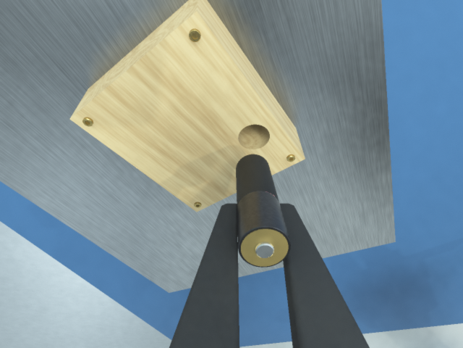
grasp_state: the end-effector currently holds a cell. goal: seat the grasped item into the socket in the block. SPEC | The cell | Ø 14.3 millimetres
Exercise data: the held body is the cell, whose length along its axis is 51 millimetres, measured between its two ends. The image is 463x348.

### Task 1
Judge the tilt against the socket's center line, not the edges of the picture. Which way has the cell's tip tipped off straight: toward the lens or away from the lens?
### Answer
Away from the lens, by 20°.
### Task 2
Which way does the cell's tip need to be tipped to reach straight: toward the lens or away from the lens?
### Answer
Toward the lens, by 20°.
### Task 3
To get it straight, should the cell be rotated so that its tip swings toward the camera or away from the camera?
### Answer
Toward the camera
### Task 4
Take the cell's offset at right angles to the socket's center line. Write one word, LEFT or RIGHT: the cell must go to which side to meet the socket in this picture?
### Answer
RIGHT
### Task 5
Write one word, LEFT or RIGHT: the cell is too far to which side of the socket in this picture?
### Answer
LEFT
